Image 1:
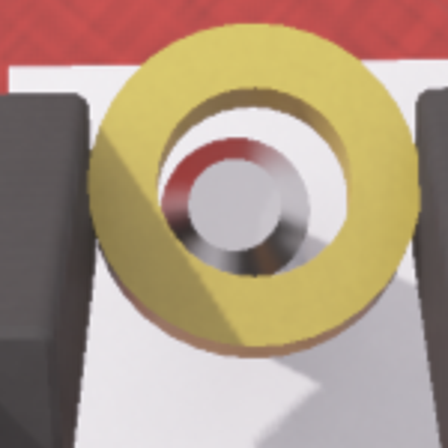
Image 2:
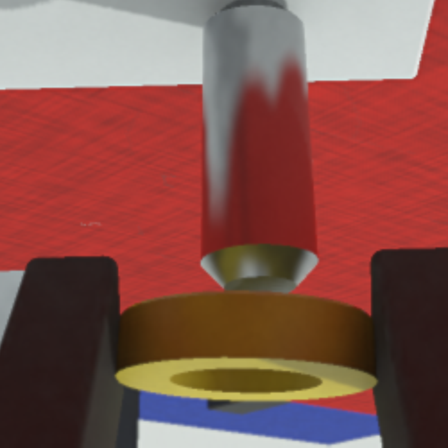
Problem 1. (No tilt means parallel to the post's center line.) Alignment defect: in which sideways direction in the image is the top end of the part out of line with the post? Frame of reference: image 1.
Right
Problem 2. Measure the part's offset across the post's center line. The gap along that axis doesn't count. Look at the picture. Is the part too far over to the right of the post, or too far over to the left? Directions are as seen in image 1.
right
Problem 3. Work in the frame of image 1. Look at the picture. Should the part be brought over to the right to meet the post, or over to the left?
left
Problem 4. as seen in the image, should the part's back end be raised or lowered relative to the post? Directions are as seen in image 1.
it should be lowered.
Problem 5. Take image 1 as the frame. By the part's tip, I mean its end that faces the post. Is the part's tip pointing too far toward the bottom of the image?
Yes
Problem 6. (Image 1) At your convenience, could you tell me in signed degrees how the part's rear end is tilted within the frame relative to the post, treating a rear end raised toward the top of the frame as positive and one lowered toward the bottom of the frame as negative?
+3°
